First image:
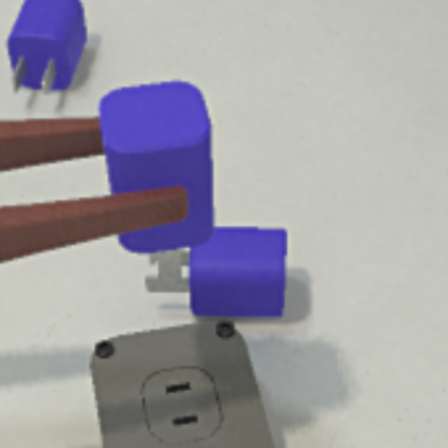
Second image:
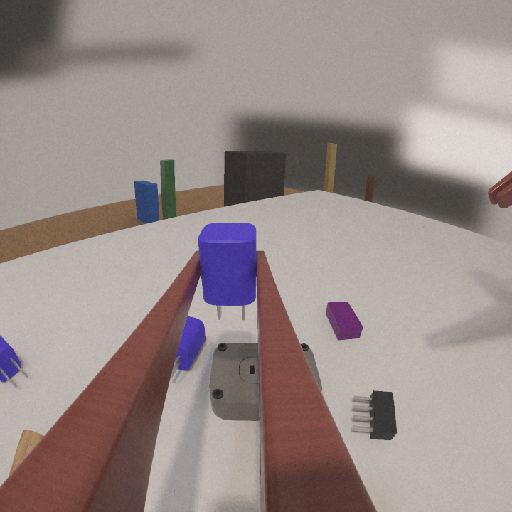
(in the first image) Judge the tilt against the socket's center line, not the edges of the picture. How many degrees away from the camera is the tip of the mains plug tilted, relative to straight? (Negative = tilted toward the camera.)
-2°

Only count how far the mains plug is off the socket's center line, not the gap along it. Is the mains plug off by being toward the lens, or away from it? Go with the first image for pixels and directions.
Away from the lens, 18.6 mm.
